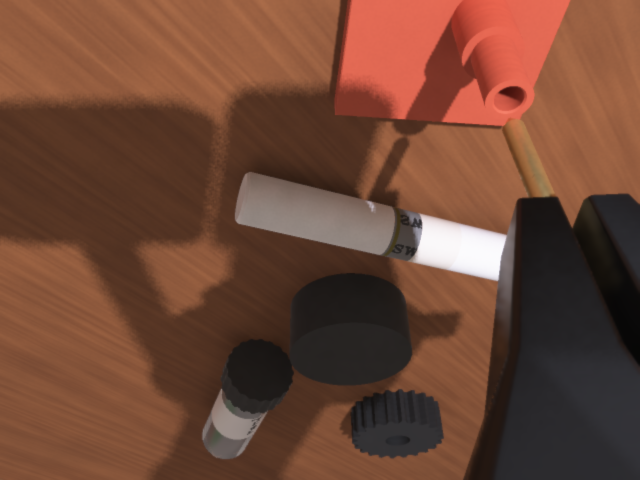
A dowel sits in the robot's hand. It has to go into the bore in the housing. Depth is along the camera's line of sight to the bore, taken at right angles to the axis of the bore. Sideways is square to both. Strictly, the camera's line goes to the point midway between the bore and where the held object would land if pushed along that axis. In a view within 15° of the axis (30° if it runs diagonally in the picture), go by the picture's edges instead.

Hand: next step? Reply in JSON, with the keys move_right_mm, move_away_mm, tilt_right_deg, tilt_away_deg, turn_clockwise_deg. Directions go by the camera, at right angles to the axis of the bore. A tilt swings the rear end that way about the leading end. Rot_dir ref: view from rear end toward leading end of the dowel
{"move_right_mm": 1.2, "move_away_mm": -2.4, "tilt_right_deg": -2, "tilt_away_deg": -1, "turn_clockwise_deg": 0}
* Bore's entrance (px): [509, 100]
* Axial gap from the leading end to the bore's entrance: 3.2 mm
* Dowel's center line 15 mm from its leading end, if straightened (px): [526, 167]
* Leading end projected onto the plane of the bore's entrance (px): [506, 110]
